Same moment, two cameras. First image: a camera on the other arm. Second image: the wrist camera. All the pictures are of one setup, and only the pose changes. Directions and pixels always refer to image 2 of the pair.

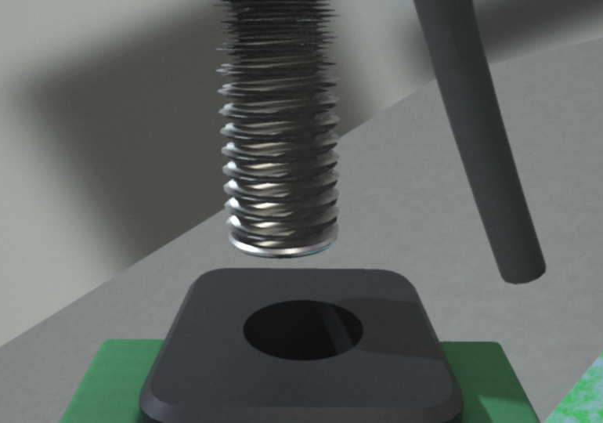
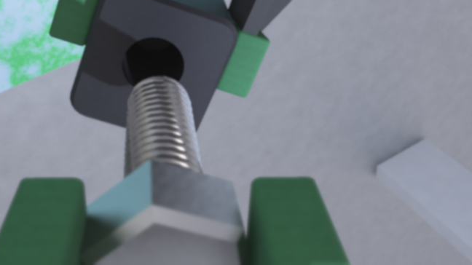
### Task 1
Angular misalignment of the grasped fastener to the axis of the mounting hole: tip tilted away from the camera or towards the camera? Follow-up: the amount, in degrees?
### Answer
0 deg
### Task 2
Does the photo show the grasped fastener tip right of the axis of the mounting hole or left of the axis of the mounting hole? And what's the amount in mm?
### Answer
Right, 1 mm
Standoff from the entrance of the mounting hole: 12 mm

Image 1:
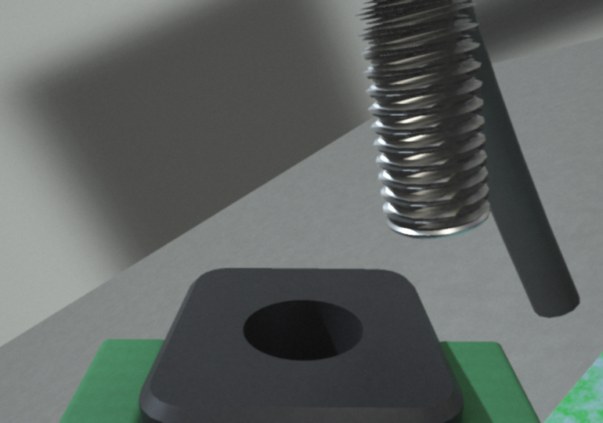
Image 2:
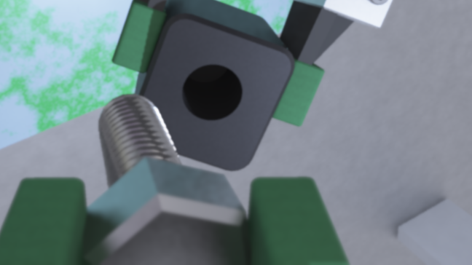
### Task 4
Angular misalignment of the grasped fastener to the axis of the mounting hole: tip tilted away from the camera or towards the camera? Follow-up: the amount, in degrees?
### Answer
0 deg
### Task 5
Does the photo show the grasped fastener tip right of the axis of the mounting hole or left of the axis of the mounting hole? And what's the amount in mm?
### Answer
Left, 22 mm
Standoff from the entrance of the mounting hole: 13 mm

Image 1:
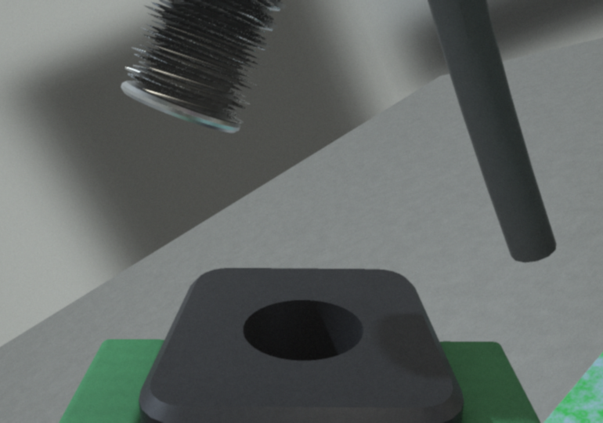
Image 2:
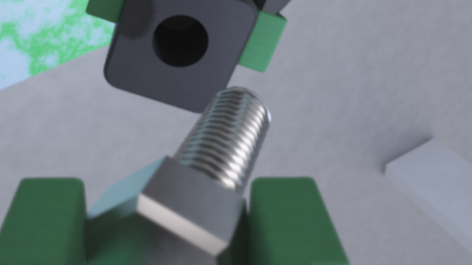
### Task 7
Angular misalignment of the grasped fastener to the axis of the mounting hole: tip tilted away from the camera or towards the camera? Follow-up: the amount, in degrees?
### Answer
Away, 7 deg
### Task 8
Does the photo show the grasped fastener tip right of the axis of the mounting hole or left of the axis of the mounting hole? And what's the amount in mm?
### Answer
Right, 13 mm
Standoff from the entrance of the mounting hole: 30 mm

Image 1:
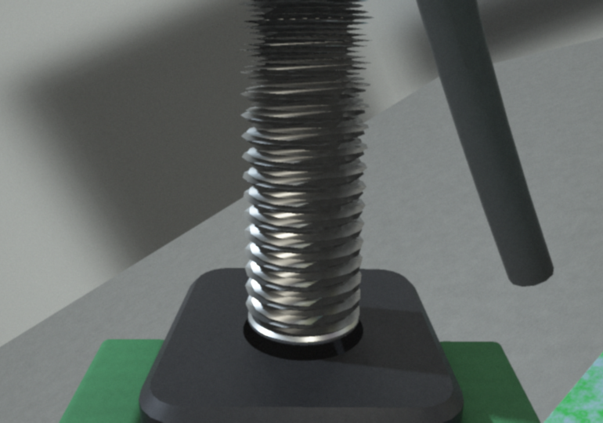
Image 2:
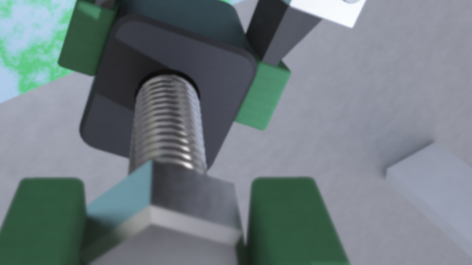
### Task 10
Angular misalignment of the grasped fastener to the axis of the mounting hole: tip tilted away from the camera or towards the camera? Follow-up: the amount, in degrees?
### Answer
0 deg
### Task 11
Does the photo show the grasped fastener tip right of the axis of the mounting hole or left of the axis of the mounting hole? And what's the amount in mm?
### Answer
0 mm
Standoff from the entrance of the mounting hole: 1 mm

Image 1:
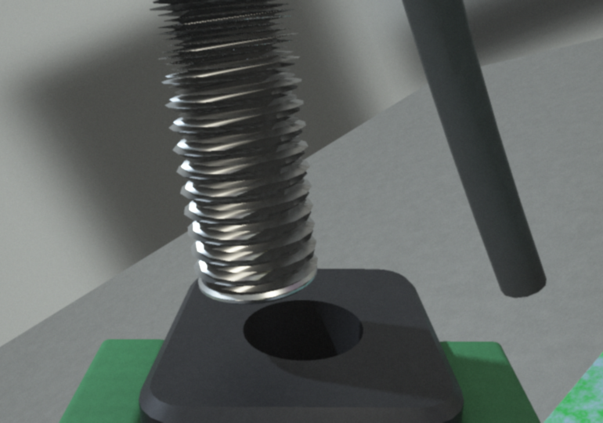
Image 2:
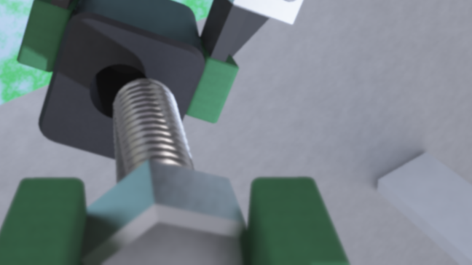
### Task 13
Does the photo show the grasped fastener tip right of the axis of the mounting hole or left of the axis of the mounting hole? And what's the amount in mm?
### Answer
Right, 6 mm
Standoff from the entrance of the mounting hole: 9 mm

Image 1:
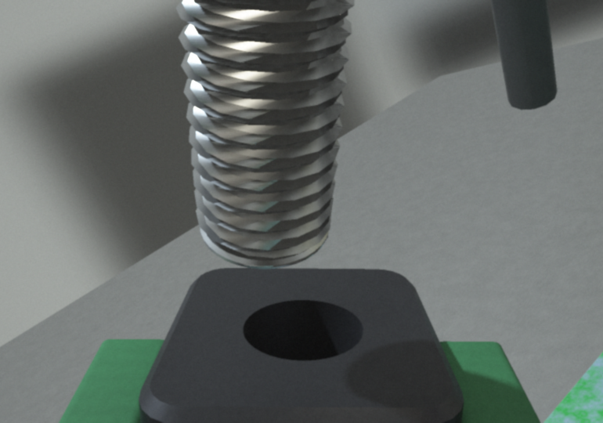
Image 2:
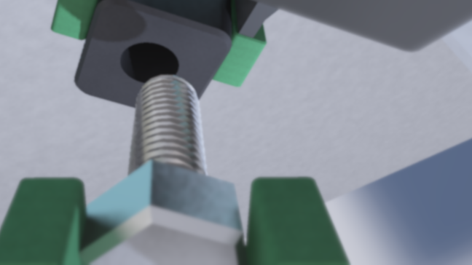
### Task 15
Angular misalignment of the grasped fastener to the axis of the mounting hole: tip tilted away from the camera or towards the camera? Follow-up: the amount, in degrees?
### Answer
Away, 21 deg
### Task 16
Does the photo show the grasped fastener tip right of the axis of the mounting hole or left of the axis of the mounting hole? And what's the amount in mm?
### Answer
Right, 6 mm
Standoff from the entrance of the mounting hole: 17 mm
